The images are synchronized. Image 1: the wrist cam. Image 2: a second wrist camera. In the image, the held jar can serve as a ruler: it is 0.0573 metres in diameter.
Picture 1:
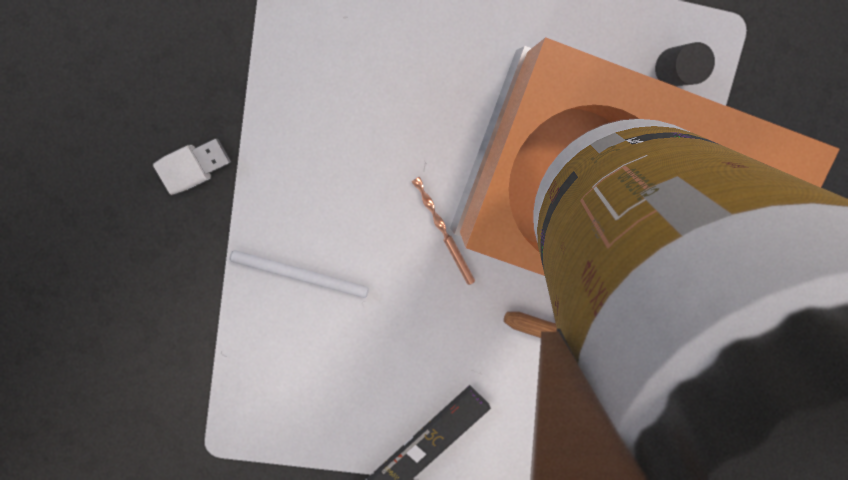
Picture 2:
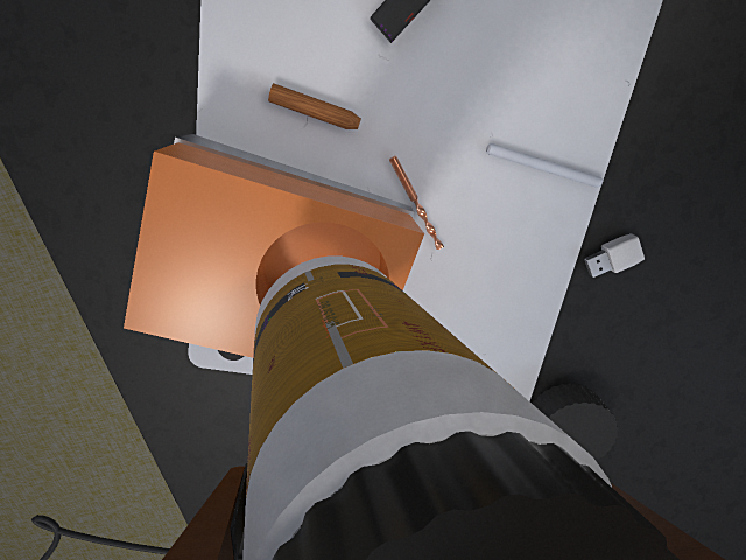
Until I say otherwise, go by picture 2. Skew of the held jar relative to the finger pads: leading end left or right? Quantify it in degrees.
Left, 7°
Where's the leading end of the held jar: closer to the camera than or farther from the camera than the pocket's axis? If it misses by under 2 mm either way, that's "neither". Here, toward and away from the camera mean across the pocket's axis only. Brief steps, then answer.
Picture 2: leading end at (332, 329), pocket at (323, 287)
Picture 1: leading end at (627, 212), pocket at (590, 188)
Let g be the gap along the axis, d the offset away from picture 2's camera, and s the offset to the right in picture 2
s ≈ 2.6 mm
In picture 2 it looks 16.1 mm out along the axis: 0.38 g + 0.92 d - 0.01 s = 16.1
In picture 1 it looks 13.1 mm out along the axis: 0.3 g - 0.29 d - 0.91 s = 13.1
Solving: g = 49.0 mm, d = -2.7 mm
So: Closer
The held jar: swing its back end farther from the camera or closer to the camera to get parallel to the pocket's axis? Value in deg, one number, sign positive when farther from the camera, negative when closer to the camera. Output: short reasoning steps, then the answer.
Leading end at (332, 329)
50 mm back along its center line: (357, 387)
If it were straight, that would be at (338, 411)
The difference has a component of 21.2 px closer to the camera
At about 2.97 px/mm, that's 21.2 / 2.97 = 7.1 mm
Its back end leans asin(7.1 / 50) = 8° that way, so its leading end points farther from the camera
So: 8
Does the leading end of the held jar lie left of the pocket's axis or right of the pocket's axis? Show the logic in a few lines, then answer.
Leading end at (332, 329), pocket at (323, 287)
Gap along the axis ≈ 49.2 mm
Pushed straight in, it lands at (328, 281)
Its miss has a component of 5.4 px right
Scale that way ≈ 2.1 px/mm
Offset = 5.4 / 2.1 = 2.6 mm
So: Right
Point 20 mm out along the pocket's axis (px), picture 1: (606, 193)
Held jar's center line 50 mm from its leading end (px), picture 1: (677, 274)
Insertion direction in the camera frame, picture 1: [0.00, -0.18, 0.98]
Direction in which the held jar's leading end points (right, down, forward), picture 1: [0.11, -0.32, 0.94]
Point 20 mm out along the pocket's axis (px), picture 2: (324, 304)
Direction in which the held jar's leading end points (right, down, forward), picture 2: [-0.20, -0.23, 0.95]
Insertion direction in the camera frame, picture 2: [-0.10, -0.37, 0.92]
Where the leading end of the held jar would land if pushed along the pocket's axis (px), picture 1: (583, 195)
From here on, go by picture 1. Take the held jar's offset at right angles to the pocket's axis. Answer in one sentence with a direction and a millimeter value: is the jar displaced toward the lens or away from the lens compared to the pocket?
It is displaced 1.5 mm toward the lens.
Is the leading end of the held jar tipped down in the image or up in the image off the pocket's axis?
Up
